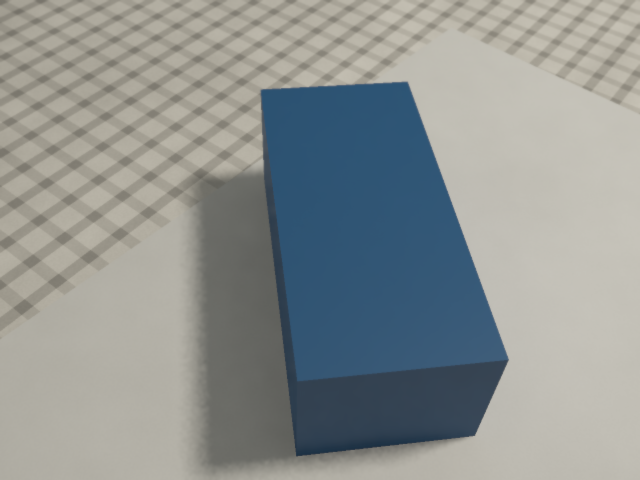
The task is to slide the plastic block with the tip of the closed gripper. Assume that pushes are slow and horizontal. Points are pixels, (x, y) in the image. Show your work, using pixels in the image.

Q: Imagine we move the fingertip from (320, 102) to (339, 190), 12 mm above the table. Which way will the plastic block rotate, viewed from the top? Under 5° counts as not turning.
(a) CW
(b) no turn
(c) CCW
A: Center of mass: (358, 247)
The line of the push goes through the center of mass.
That leaves almost no lever to turn it.
Answer: b
